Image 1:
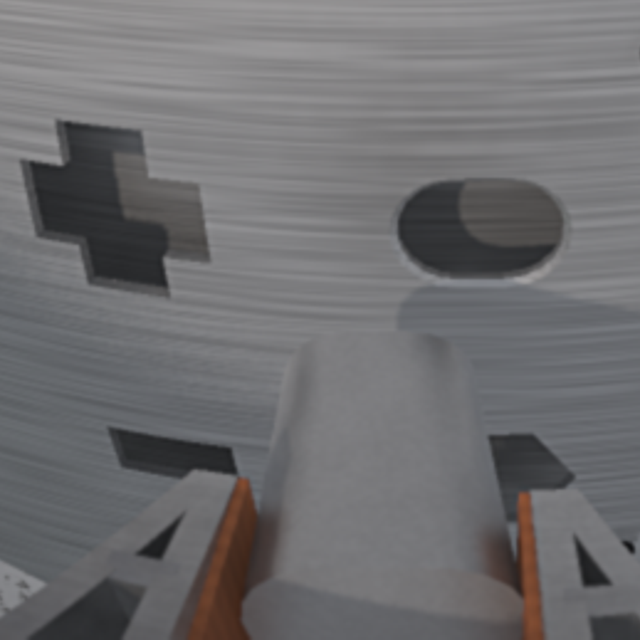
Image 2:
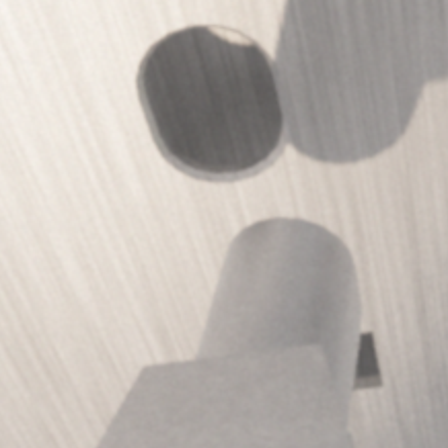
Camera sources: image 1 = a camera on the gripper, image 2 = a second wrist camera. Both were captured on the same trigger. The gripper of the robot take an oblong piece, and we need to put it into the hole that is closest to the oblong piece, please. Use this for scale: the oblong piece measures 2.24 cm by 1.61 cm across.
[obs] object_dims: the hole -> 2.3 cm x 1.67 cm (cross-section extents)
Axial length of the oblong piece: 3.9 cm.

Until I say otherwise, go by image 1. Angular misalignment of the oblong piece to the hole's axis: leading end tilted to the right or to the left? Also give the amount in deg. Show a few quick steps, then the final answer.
Leading end at (380, 385)
30 mm back along its center line: (382, 557)
If it were straight, that would be at (352, 580)
The difference has a component of 30.1 px to the right
At about 11.55 px/mm, that's 30.1 / 11.55 = 2.6 mm
Its tail end leans asin(2.6 / 30) = 5° that way, so its leading end points to the left
=> Left, 5°

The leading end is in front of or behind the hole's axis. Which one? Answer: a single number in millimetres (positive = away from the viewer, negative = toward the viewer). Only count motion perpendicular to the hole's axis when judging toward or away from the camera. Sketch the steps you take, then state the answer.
Image 1: leading end at (380, 385), hole at (480, 235)
Image 2: leading end at (294, 290), hole at (214, 108)
Let g be the gap along the axis, d the offset away from image 1's camera, and s the offset to the right in image 1
s ≈ -11.4 mm
In image 1 it looks 19.1 mm out along the axis: 0.53 g + 0.84 d + 0.08 s = 19.1
In image 2 it looks 21.0 mm out along the axis: 0.59 g - 0.16 d - 0.79 s = 21.0
Solving: g = 22.9 mm, d = 9.4 mm
=> 9.4

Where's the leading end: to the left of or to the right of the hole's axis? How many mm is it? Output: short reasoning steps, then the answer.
Leading end at (380, 385), hole at (480, 235)
Gap along the axis ≈ 23.0 mm
Pushed straight in, it lands at (395, 281)
Its miss has a component of 82.7 px to the left
Scale that way ≈ 7.28 px/mm
Offset = 82.7 / 7.28 = 11.4 mm
=> Left, 11.4 mm

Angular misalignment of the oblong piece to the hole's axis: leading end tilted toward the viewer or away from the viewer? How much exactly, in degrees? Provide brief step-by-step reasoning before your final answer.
Leading end at (380, 385)
30 mm back along its center line: (382, 557)
If it were straight, that would be at (352, 580)
The difference has a component of 22.6 px toward the viewer
At about 5.55 px/mm, that's 22.6 / 5.55 = 4.1 mm
Its tail end leans asin(4.1 / 30) = 8° that way, so its leading end points away from the viewer
=> Away, 8°

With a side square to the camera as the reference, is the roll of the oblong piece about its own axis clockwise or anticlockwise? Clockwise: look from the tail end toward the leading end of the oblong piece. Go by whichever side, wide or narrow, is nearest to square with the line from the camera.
Anticlockwise

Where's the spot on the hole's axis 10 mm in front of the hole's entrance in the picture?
(481, 275)

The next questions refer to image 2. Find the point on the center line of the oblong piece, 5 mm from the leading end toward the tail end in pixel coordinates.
(288, 317)

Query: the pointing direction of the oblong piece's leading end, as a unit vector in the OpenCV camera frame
[0.17, -0.70, 0.69]

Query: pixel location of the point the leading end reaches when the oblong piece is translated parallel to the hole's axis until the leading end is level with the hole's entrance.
(293, 171)
